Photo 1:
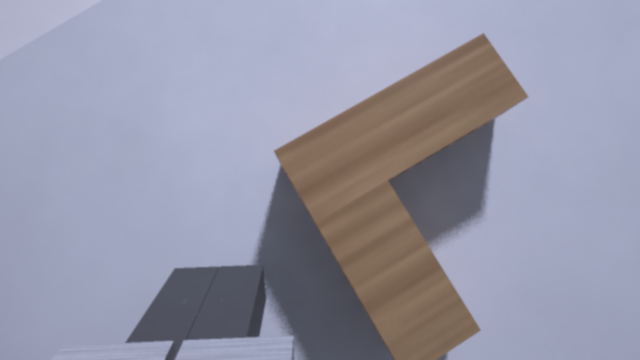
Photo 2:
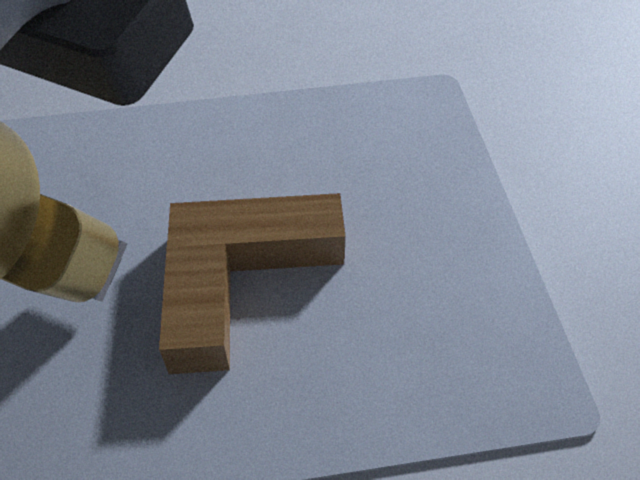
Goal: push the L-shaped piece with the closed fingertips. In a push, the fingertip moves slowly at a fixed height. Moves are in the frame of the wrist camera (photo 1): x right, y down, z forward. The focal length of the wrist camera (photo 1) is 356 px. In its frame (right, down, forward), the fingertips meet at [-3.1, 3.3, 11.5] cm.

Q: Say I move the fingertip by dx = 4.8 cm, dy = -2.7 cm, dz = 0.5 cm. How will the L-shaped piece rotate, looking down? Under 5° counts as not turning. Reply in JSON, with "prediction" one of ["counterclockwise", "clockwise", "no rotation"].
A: {"prediction": "no rotation"}
